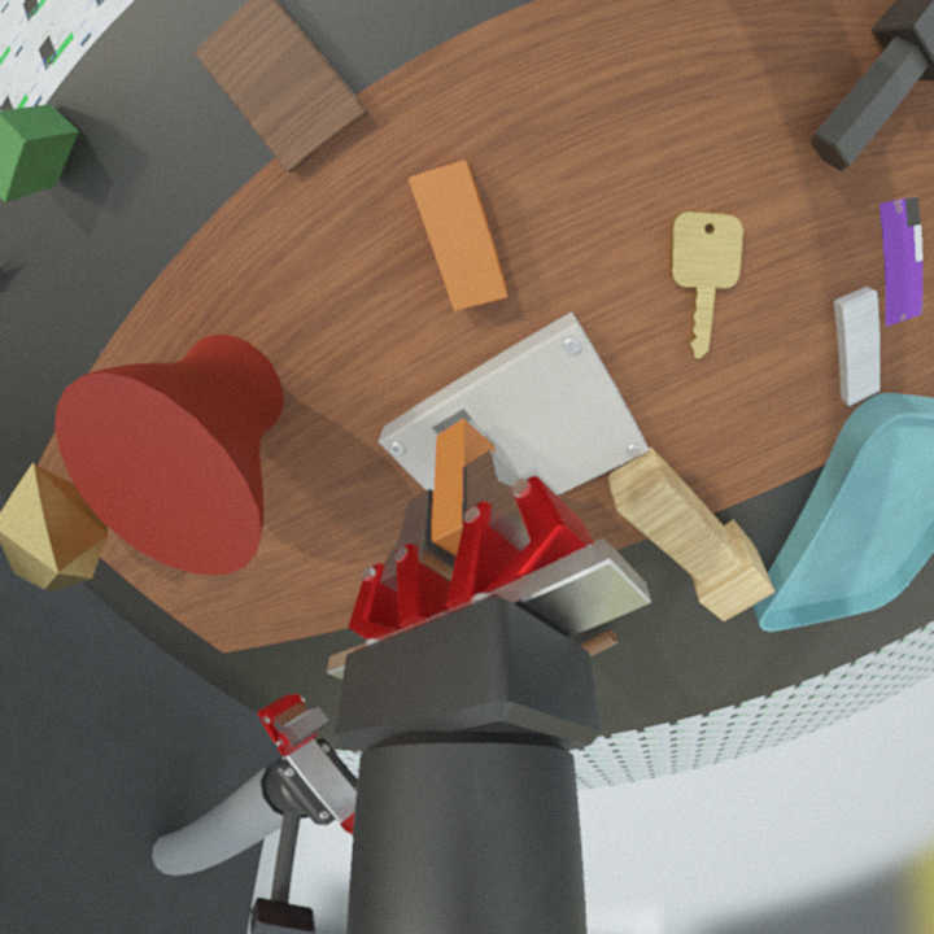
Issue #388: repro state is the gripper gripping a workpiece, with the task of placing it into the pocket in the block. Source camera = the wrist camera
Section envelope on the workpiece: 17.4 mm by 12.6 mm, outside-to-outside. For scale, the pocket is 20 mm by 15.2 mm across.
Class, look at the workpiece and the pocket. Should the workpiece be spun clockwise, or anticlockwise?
clockwise
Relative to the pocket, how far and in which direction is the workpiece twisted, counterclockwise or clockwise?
It's twisted 4.0° counterclockwise.
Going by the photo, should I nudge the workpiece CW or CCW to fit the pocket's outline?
Nudge it 4.0° CW.
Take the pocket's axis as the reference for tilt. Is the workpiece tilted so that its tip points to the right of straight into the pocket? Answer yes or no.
no
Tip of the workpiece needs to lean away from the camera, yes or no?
Yes
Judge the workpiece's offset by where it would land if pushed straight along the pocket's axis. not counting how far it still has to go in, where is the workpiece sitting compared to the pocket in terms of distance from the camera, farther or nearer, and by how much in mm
nearer, 3.9 mm
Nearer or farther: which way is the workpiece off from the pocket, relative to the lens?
Nearer
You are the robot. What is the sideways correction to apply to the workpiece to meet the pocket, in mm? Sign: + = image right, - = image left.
-1.2 mm
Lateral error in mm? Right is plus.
1.2 mm
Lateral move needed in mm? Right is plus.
-1.2 mm
